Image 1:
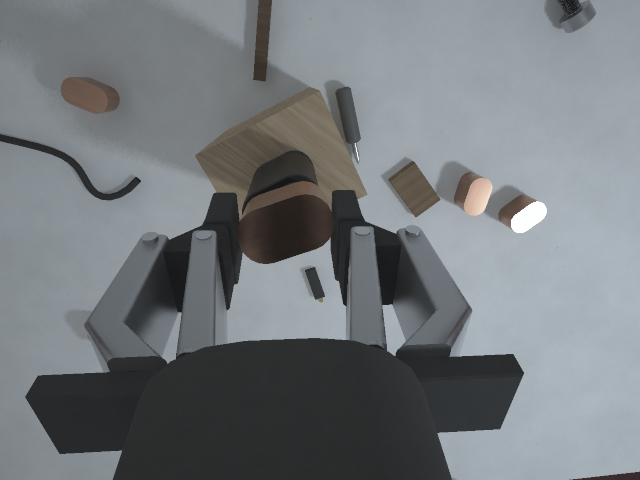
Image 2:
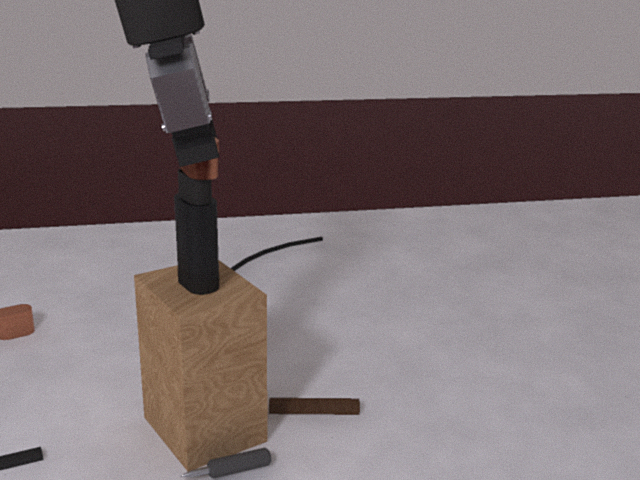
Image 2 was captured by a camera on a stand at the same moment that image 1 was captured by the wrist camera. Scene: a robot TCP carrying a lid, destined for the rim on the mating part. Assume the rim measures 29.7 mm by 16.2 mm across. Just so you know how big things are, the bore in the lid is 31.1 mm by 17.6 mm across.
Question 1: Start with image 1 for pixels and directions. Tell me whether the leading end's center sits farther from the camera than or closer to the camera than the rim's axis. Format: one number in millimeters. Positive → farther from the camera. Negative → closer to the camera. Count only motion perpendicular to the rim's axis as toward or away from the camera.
-3.7
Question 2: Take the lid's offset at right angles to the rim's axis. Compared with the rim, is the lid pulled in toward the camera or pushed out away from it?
Pulled in
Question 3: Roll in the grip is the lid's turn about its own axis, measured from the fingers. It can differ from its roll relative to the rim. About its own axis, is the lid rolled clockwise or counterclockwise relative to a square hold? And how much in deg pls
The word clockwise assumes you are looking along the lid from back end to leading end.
counterclockwise, 18°
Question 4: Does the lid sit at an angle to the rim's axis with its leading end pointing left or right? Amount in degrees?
0°
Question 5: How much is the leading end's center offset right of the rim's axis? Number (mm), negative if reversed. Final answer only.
1.9
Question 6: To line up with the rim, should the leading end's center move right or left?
left
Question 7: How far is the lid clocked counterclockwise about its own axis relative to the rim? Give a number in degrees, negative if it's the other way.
-8
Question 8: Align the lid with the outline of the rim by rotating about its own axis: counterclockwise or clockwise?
counterclockwise
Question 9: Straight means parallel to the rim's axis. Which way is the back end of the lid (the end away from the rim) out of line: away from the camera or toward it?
Toward it
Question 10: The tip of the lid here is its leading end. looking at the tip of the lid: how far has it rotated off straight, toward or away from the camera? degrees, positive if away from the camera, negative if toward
+3°
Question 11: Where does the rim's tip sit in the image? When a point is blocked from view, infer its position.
[281, 220]
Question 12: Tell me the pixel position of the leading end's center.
[286, 212]
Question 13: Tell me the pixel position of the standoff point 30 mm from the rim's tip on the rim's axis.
[279, 248]
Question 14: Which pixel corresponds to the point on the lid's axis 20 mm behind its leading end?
[285, 226]
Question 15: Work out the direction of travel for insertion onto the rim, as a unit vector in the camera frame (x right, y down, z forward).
[-0.07, -0.36, 0.93]
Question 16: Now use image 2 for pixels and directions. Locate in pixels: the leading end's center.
[199, 172]
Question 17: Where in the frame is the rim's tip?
[194, 172]
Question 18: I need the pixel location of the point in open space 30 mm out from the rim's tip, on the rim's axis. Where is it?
[192, 129]
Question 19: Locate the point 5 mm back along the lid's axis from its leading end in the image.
[199, 165]
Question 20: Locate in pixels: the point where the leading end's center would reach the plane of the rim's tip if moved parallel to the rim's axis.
[199, 173]
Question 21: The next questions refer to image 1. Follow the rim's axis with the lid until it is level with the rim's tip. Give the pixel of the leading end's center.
[286, 211]
